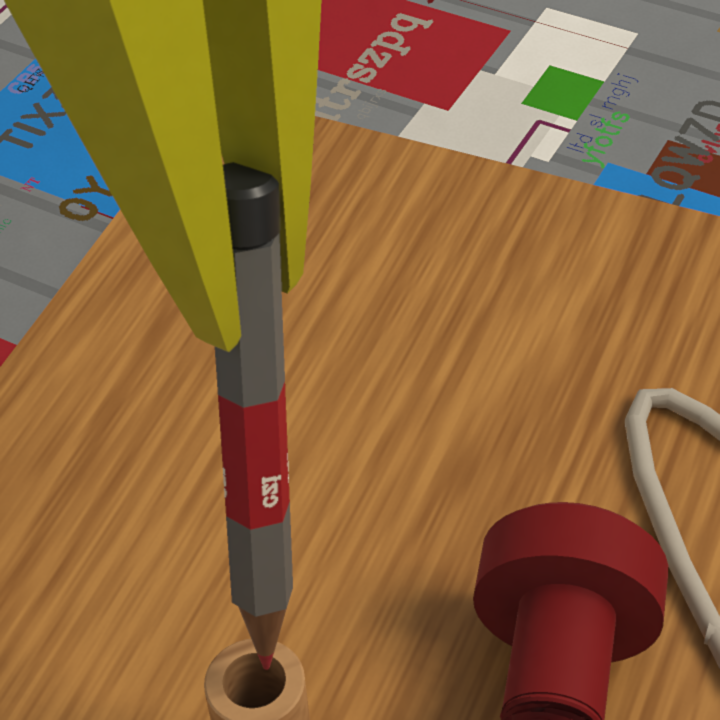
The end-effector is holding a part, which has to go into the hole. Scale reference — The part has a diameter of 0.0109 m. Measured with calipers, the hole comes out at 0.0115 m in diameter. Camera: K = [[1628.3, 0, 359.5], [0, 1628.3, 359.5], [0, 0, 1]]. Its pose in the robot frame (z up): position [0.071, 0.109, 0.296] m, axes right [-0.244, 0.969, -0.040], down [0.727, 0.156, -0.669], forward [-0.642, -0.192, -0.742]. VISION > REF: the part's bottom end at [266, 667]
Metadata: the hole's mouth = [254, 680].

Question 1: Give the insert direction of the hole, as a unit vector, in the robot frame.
[0.00, 0.00, -1.00]
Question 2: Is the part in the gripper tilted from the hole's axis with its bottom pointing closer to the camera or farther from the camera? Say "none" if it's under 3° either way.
closer
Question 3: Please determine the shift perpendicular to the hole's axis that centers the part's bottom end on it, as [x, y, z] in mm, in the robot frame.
[-1.4, -3.4, 0.0]
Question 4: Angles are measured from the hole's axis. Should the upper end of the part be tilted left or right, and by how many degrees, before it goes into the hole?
Left, 4.3 degrees
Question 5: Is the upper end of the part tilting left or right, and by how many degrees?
Right, 4.3 degrees
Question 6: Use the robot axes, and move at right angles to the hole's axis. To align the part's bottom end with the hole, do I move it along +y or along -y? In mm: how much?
3.4 mm -y
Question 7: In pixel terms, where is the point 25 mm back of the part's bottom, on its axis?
[260, 558]
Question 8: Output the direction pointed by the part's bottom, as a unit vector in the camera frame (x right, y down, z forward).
[0.01, 0.83, 0.55]
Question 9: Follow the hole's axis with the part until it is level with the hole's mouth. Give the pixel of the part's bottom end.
[270, 690]
